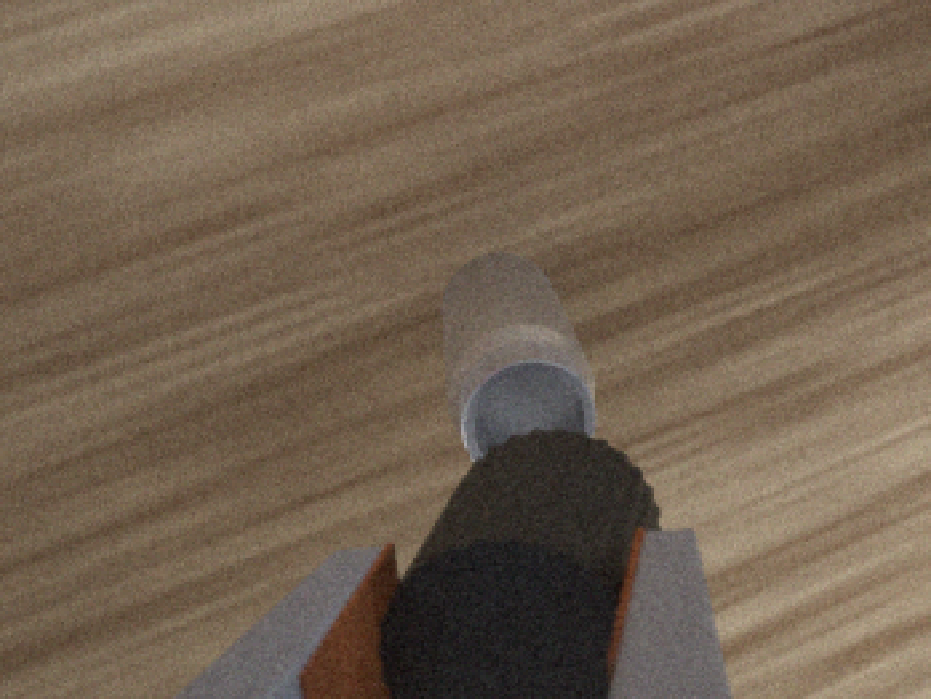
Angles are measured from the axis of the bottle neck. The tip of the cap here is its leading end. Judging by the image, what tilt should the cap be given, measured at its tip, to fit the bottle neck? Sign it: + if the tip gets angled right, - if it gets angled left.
-17°
